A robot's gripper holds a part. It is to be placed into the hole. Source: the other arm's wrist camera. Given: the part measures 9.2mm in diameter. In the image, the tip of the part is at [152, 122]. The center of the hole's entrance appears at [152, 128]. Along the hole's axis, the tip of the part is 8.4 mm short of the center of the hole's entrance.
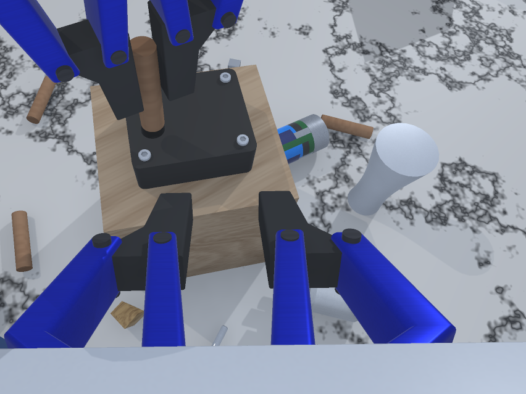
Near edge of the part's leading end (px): [154, 131]
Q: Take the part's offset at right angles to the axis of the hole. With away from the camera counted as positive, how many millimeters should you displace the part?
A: 3 mm
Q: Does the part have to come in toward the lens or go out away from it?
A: out
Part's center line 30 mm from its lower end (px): [144, 66]
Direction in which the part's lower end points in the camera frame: [-0.05, 0.47, 0.88]
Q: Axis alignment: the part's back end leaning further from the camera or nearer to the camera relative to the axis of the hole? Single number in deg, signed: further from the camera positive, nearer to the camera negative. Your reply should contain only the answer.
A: 2
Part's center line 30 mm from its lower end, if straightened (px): [143, 68]
